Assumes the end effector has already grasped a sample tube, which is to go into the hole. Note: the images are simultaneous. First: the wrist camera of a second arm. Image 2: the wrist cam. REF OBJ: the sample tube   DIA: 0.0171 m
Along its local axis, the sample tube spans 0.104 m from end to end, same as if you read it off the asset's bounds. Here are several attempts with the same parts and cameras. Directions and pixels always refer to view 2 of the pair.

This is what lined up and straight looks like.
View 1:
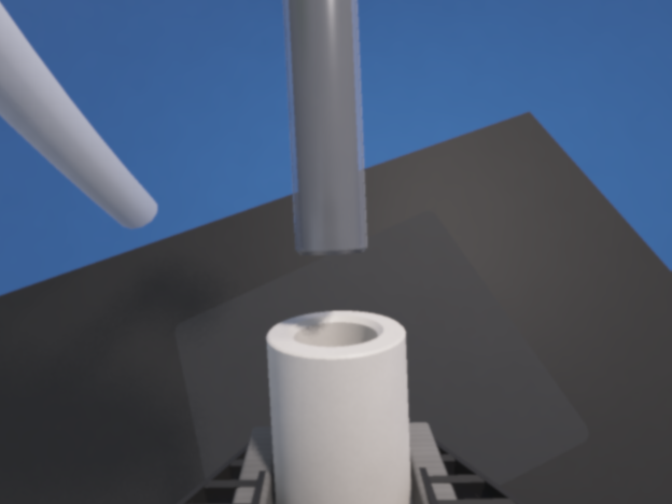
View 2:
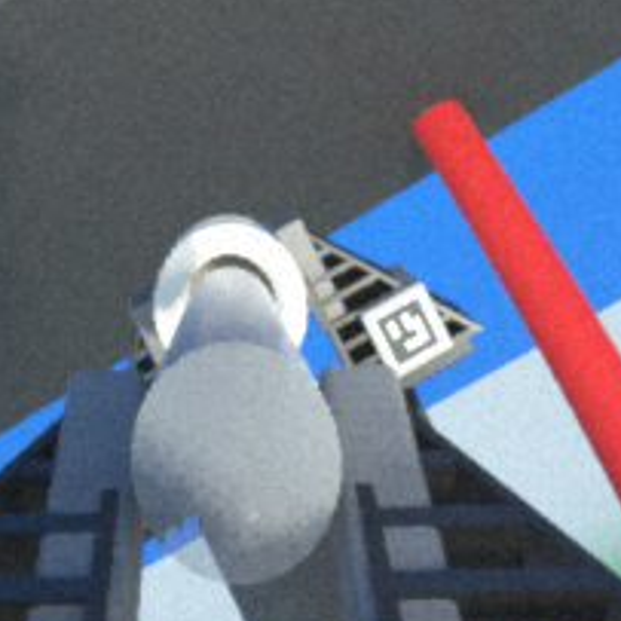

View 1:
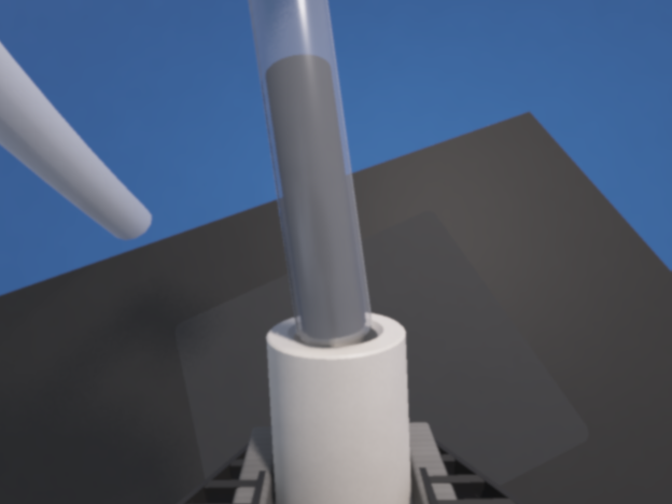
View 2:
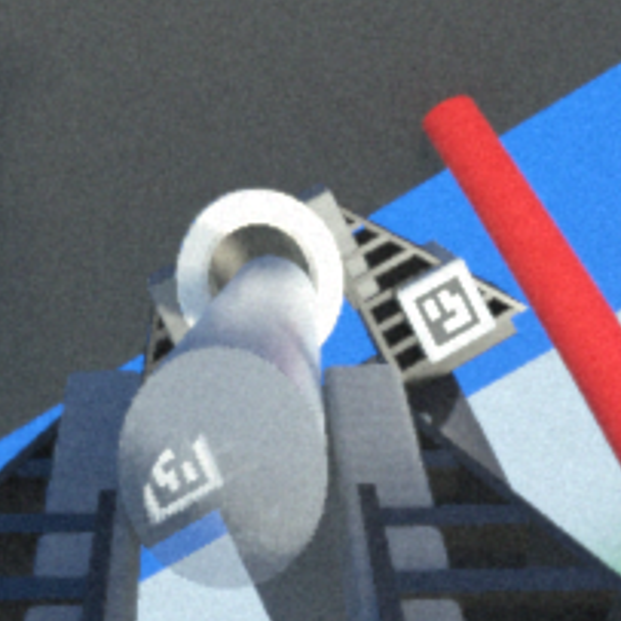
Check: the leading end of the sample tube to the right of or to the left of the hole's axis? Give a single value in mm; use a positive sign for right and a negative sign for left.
2.2
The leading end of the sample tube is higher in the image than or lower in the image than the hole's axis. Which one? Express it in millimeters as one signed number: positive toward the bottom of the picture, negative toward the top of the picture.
4.5
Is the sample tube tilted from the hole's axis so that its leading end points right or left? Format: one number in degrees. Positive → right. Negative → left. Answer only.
5
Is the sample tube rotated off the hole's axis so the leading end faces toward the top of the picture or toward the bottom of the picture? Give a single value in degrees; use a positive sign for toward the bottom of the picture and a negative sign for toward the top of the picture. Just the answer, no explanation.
-2
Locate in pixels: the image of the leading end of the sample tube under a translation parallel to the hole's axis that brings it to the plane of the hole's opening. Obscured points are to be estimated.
(271, 302)

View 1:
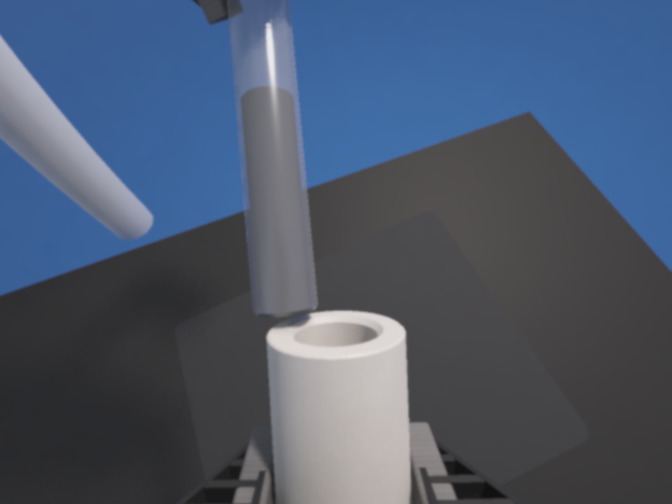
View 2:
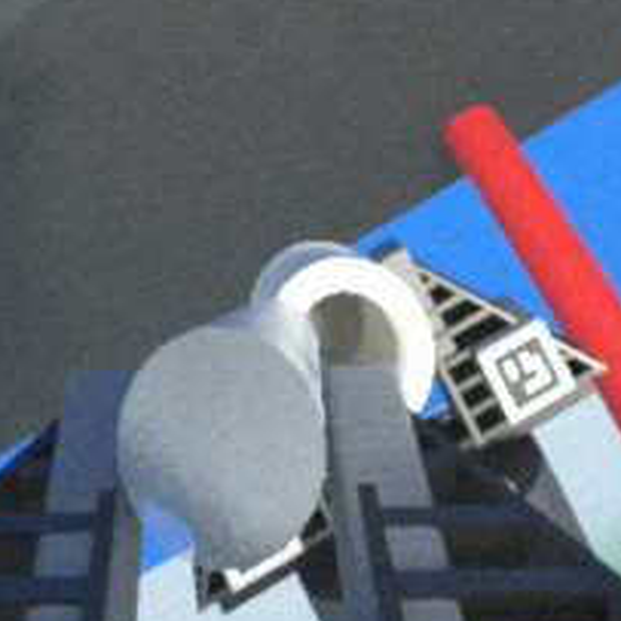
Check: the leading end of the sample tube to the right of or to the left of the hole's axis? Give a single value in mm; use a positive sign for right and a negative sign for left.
-14.6
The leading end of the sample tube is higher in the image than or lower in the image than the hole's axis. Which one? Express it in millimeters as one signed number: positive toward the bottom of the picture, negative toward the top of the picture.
-0.5
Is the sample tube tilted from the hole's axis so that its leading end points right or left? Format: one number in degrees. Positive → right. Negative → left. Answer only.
5
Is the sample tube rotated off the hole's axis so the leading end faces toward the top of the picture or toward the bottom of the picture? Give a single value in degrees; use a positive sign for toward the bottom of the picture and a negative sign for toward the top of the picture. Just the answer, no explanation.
4
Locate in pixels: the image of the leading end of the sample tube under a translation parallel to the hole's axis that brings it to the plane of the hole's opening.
(272, 345)

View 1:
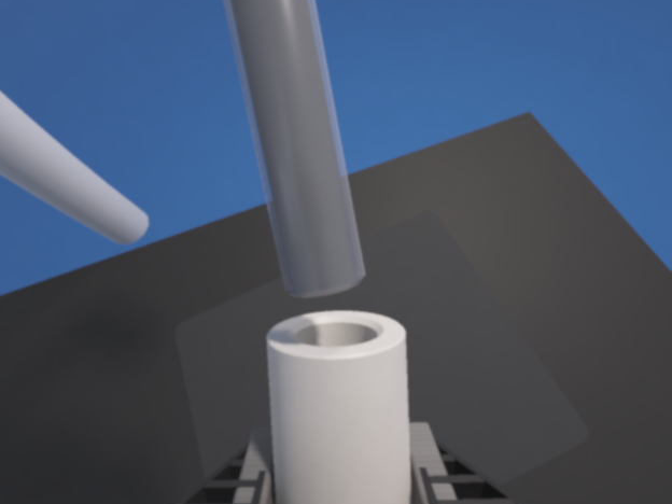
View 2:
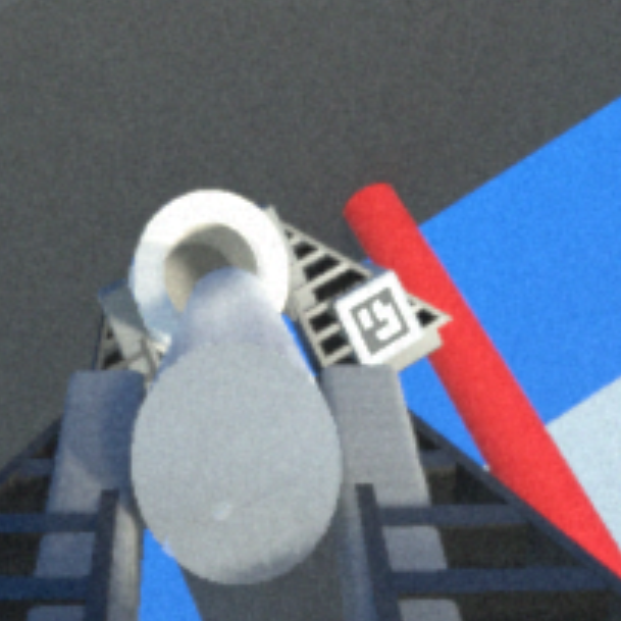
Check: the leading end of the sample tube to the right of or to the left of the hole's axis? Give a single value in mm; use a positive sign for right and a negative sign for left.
2.6
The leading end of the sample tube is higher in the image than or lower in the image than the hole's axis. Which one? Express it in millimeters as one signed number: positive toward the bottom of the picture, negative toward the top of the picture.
8.6
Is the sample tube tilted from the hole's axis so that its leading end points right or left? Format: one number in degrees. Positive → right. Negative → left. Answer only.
6
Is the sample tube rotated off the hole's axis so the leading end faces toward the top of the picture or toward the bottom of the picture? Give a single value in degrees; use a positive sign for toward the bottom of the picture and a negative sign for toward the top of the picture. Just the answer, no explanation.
-7
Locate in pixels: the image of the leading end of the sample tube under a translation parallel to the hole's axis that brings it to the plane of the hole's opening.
(224, 316)
